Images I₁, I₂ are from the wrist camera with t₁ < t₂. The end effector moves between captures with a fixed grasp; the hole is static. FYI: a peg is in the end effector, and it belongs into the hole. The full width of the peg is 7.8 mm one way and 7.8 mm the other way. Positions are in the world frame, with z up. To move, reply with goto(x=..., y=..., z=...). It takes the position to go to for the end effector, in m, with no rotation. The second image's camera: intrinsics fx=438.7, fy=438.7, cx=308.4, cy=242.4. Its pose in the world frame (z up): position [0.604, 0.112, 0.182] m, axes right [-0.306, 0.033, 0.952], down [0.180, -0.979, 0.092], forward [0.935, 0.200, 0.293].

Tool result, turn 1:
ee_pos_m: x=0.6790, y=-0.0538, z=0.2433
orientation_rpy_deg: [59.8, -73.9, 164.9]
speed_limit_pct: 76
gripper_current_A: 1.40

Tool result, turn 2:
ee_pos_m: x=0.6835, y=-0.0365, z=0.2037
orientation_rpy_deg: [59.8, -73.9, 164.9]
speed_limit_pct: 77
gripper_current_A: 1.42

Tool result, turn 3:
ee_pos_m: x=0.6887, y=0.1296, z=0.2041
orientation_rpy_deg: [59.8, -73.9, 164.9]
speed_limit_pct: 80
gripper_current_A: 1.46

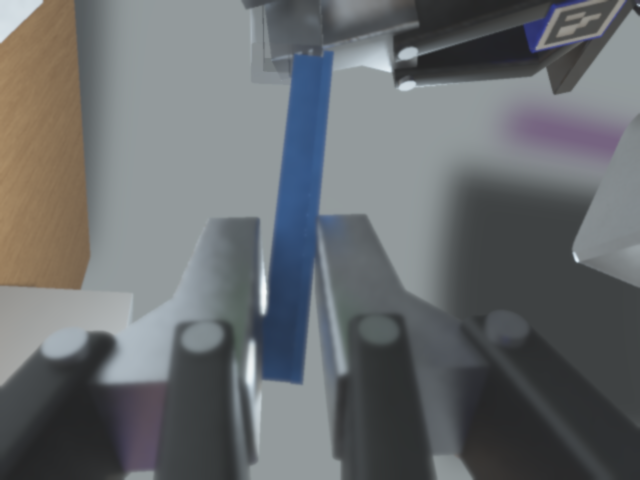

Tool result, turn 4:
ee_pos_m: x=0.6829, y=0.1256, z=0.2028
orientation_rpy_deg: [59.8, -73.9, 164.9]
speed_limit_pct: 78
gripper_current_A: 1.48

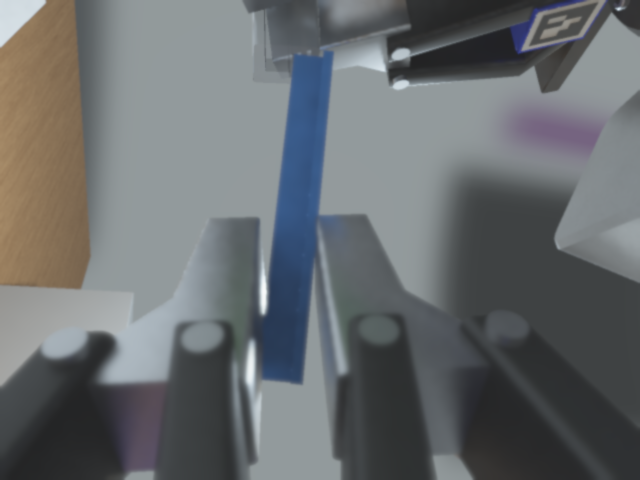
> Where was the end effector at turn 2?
x=0.6835, y=-0.0365, z=0.2037
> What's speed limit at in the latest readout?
78%
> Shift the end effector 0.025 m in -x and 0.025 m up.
goto(x=0.6579, y=0.1256, z=0.2278)
